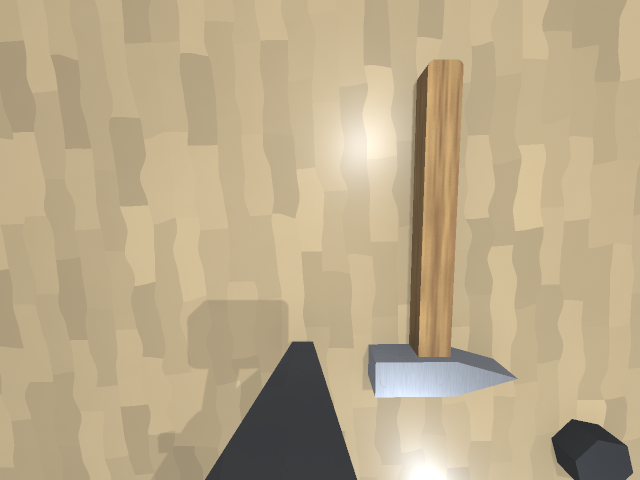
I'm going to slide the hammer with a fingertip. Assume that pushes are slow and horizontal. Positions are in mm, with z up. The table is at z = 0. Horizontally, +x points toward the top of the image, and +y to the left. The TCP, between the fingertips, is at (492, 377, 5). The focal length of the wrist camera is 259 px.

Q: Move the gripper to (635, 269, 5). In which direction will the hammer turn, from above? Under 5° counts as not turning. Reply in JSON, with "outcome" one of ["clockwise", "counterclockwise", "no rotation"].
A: {"outcome": "clockwise"}
